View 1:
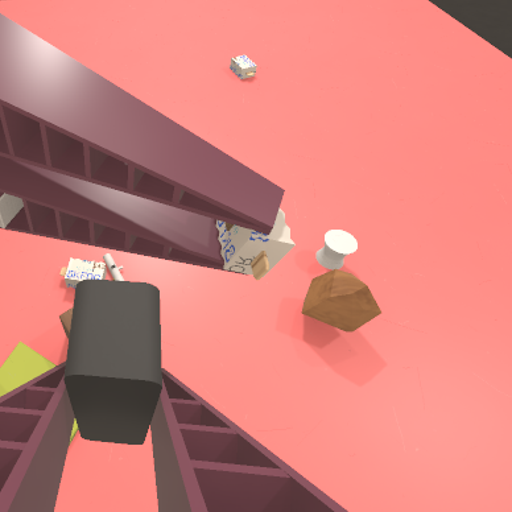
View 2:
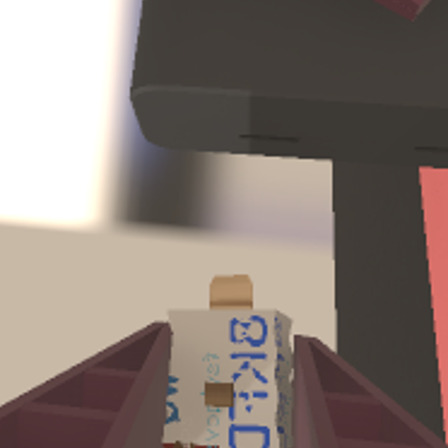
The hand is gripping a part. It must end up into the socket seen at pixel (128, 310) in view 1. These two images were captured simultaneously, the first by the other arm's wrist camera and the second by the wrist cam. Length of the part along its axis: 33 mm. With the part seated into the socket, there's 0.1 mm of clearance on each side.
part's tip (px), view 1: (262, 275)
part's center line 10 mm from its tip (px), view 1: (255, 247)
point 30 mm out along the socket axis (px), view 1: (131, 225)
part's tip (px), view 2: (231, 275)
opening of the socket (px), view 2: (270, 138)
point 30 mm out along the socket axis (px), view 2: (260, 402)
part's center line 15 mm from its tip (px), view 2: (231, 375)
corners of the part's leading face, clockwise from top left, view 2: (213, 275), (247, 274), (248, 276), (215, 276)
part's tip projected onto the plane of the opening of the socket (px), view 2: (235, 208)
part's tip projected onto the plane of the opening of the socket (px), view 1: (270, 312)

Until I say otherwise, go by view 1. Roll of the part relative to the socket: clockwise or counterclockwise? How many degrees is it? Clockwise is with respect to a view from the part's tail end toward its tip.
14° counterclockwise

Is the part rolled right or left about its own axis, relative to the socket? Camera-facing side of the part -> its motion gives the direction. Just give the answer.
right

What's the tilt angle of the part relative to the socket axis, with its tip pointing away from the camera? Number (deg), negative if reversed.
-3

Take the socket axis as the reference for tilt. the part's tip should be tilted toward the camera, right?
no

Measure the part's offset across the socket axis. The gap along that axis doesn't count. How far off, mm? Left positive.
-38.1 mm

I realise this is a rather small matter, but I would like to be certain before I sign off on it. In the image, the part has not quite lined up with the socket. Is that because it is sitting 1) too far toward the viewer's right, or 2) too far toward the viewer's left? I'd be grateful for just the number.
1

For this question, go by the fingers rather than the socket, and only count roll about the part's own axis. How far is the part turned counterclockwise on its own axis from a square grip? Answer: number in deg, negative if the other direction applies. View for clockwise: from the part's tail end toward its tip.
14

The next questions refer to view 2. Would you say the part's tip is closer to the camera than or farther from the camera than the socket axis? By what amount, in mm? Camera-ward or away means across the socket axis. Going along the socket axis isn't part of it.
37.9 mm farther
